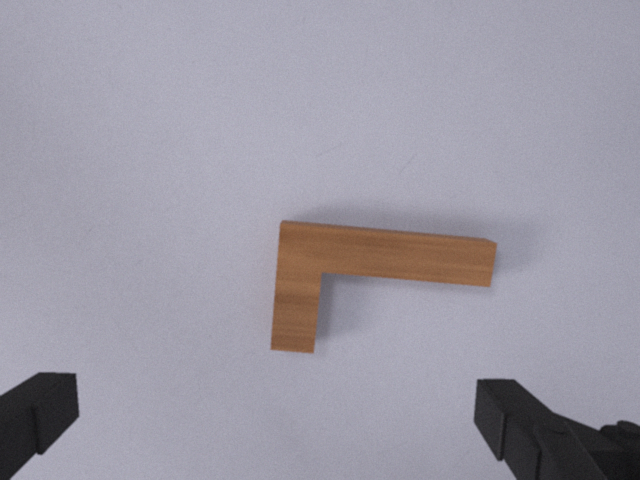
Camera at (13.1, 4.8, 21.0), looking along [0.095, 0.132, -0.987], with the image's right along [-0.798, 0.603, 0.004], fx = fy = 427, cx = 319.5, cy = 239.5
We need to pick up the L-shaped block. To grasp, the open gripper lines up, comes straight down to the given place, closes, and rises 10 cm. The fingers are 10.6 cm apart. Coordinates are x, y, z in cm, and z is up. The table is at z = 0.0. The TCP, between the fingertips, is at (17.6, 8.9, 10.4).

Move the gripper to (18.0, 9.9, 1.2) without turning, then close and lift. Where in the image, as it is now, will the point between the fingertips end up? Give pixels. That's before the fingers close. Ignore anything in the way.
(299, 317)

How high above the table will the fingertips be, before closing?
1.2 cm

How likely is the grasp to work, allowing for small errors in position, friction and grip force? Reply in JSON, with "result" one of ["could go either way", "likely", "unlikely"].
{"result": "could go either way"}

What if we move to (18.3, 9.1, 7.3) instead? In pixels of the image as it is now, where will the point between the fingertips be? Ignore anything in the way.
(271, 366)

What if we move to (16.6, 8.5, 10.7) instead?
(295, 370)

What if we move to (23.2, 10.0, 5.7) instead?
(193, 434)

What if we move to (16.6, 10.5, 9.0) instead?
(341, 393)
